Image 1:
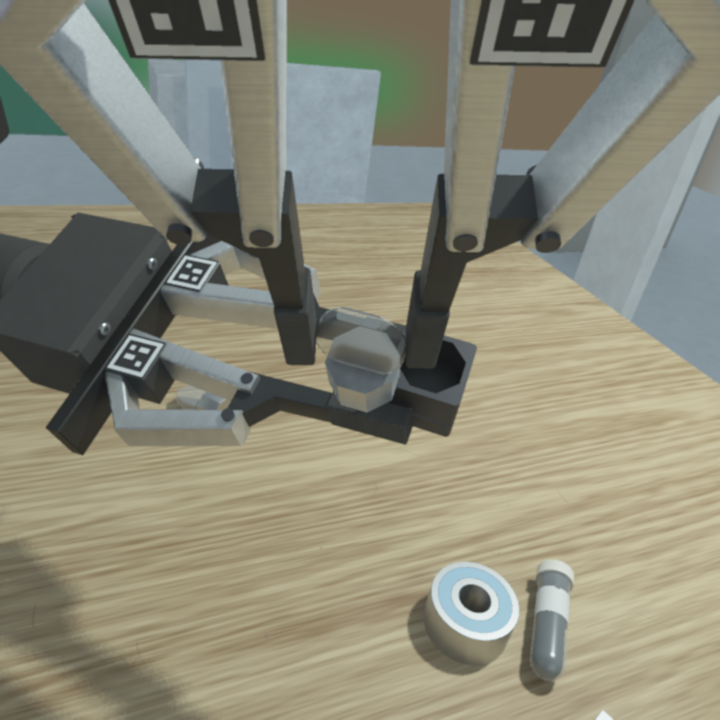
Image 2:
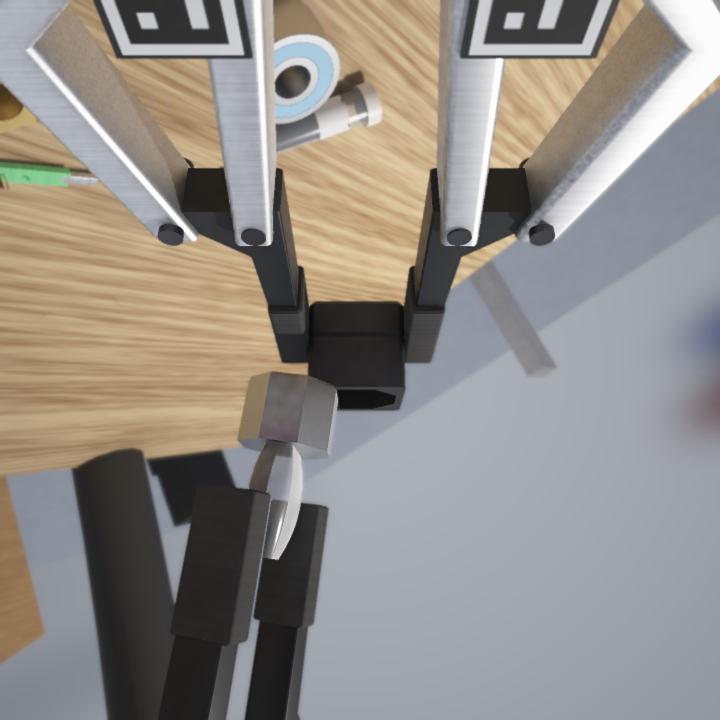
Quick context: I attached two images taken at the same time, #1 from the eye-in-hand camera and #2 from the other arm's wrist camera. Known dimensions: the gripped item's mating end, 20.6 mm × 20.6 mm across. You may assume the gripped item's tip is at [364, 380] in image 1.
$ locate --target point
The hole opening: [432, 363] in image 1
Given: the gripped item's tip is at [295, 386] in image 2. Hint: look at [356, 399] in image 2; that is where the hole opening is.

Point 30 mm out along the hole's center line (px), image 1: [444, 306]
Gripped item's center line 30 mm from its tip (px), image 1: [360, 335]
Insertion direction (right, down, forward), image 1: [-0.01, 0.54, 0.84]
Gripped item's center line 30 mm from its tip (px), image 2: [273, 513]
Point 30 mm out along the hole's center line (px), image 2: [356, 514]
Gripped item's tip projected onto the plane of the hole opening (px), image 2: [295, 380]
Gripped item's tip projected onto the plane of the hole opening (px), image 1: [364, 383]
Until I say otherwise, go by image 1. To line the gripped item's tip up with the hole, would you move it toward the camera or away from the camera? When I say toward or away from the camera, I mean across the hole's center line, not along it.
Away
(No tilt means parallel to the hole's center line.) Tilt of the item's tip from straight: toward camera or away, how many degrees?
Away, 7.1°
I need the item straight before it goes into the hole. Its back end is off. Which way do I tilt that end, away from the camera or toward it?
Away from the camera.
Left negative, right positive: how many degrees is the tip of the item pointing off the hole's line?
2.3°
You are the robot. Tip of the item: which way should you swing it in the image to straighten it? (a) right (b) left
b
